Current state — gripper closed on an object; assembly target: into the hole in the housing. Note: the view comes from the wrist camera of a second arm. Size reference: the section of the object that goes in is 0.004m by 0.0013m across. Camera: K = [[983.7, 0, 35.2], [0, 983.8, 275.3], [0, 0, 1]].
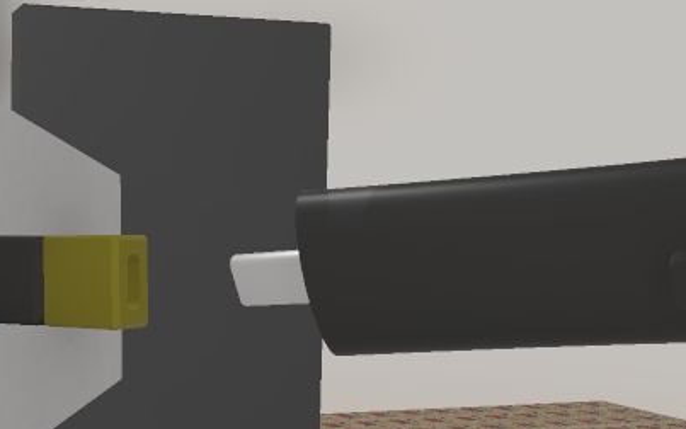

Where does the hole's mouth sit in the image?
[133, 281]

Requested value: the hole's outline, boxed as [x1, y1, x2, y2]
[127, 253, 140, 309]

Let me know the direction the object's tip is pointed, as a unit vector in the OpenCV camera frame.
[-0.79, 0.06, 0.61]

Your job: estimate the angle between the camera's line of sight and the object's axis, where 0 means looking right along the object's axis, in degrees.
64

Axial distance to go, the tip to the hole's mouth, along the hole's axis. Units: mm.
8.1 mm

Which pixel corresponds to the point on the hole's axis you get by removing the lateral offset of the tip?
[229, 283]

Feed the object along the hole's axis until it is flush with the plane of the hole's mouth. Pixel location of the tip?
[143, 279]

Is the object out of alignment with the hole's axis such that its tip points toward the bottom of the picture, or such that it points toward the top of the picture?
Down

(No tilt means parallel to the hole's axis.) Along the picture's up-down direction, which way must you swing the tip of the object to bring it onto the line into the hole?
Upward

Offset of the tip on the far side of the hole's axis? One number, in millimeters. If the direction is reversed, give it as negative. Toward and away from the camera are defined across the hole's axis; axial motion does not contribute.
1.3

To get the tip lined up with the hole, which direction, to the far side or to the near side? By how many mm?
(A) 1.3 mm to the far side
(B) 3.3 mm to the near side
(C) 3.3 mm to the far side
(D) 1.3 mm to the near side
D

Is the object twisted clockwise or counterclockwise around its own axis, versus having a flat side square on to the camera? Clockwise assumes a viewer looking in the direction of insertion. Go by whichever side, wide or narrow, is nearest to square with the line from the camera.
Counterclockwise

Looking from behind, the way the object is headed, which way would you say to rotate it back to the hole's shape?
Clockwise.

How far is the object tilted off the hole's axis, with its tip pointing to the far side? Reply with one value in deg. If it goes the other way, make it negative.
-4

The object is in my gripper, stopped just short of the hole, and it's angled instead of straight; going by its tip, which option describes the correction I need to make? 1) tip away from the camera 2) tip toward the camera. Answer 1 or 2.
1

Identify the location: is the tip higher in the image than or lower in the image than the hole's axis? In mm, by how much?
0.2 mm higher
